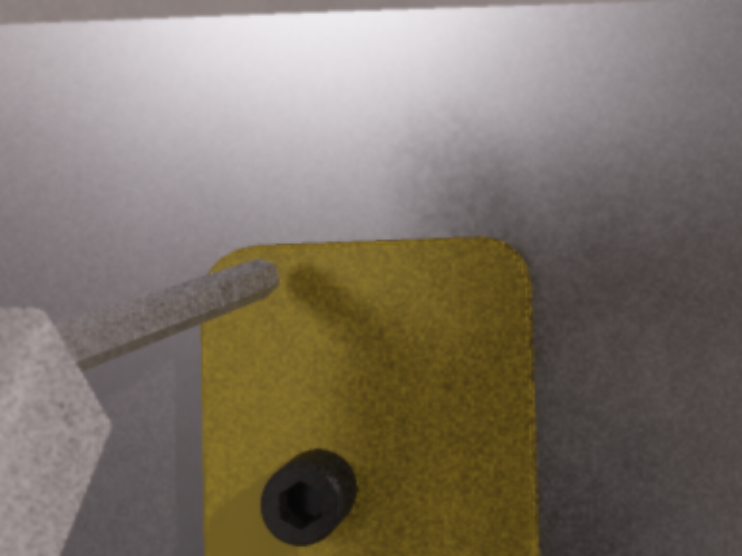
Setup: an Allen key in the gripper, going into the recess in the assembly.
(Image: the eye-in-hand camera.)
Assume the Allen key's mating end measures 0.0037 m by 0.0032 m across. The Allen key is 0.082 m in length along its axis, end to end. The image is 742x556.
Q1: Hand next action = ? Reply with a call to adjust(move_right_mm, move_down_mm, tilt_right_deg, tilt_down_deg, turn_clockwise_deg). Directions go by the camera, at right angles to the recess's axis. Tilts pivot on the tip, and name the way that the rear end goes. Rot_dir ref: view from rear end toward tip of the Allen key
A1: adjust(3.5, 21.0, 3, -1, 13)
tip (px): (262, 277)
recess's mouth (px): (300, 505)
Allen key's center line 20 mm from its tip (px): (167, 311)
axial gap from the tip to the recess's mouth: 1 mm
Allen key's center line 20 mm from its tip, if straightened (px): (180, 309)
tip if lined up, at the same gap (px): (296, 509)
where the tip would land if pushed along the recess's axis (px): (266, 276)
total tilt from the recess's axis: 3°
